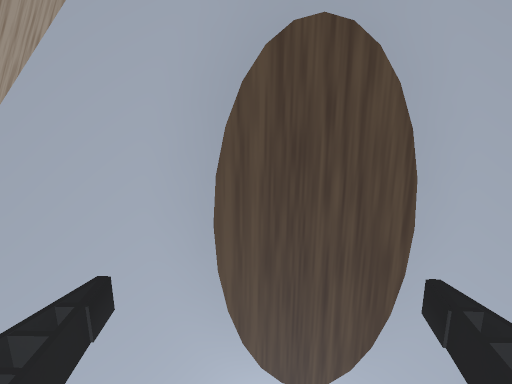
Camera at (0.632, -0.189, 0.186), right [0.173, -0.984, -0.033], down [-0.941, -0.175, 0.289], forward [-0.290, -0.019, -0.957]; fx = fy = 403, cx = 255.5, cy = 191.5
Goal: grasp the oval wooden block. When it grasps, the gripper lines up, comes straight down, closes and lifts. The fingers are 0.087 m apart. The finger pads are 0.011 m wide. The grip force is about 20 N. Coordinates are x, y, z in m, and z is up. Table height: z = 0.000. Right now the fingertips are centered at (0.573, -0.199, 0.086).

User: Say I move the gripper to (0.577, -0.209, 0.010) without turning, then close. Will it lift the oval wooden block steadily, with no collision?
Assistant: No

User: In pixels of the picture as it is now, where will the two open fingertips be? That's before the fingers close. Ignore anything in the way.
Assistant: (197, 202) and (387, 202)
